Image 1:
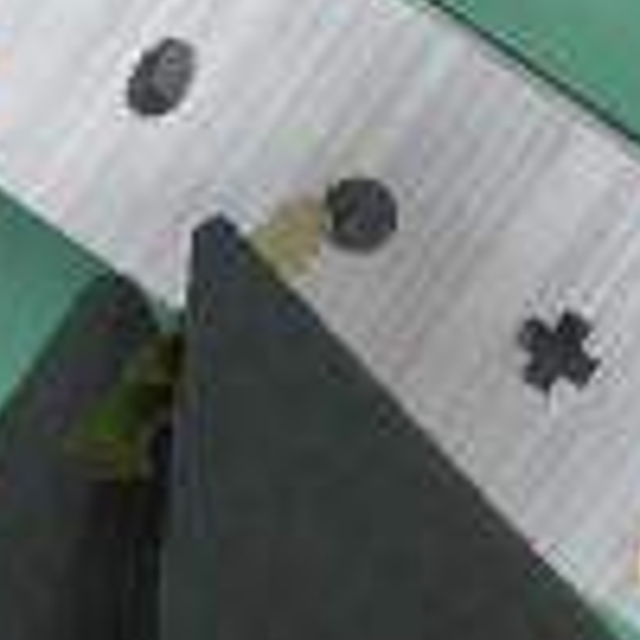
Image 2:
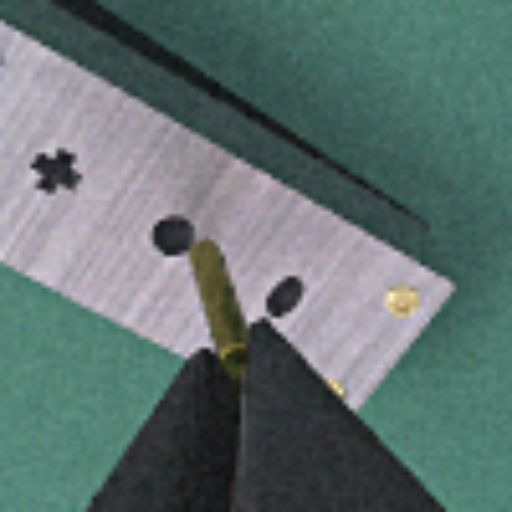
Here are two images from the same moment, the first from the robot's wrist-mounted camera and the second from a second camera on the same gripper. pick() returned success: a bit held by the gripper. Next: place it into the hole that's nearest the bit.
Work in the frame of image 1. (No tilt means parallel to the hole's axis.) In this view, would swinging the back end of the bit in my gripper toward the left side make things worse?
Yes

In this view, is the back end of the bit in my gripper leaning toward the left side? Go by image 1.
Yes

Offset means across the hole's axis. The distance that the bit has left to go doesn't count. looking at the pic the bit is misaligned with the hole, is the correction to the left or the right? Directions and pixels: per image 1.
to the right

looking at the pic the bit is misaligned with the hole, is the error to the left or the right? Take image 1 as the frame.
to the left

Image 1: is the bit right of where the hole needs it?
no

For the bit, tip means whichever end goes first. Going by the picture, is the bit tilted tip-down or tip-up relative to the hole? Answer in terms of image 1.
tip-up
